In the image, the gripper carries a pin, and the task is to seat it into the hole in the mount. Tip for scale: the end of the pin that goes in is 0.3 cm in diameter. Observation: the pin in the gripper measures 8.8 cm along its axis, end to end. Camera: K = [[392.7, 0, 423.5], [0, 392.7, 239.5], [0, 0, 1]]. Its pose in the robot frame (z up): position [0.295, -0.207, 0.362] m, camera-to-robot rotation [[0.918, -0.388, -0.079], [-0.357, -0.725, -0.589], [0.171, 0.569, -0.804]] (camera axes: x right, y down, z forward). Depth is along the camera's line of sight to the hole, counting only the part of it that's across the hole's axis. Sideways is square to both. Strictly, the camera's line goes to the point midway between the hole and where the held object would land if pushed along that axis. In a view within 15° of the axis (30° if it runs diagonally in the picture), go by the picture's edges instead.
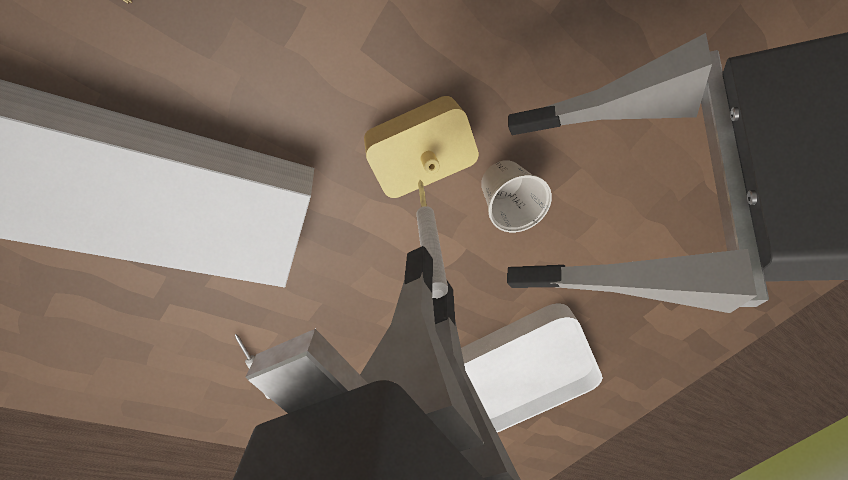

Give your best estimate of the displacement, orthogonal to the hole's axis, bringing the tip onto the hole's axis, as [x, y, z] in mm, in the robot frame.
[9.0, 0.7, 0.0]
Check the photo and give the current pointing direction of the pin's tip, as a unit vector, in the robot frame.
[0.10, 0.02, -0.99]
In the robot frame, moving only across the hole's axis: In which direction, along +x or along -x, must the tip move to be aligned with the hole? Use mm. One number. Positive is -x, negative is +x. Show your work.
Move right ≈ 9.0 mm, along [1.00, -0.02, 0.00]
Move farther from the camera ≈ -0.8 mm, along [-0.02, -1.00, 0.00]
x: 9.0 × 1.0 + -0.8 × -0.02 = 9.0 mm
=> -9.0
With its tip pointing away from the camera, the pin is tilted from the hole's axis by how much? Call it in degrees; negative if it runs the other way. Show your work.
Tip at [420, 179]
50 mm back along its center line: [428, 233]
If it were straight, that would be at [437, 228]
The difference has a component of 1.7 px farther from the camera
At about 1.78 px/mm, that's 1.7 / 1.78 = 1.0 mm
Its back end leans asin(1.0 / 50) = 1° that way, so its tip points closer to the camera
=> -1
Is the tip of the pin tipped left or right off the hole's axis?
right
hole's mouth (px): [432, 167]
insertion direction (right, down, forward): [-0.17, -0.57, 0.80]
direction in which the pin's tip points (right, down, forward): [-0.08, -0.62, 0.78]
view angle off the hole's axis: 27 deg
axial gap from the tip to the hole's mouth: 6.8 mm
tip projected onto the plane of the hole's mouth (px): [418, 174]
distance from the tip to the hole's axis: 9.1 mm
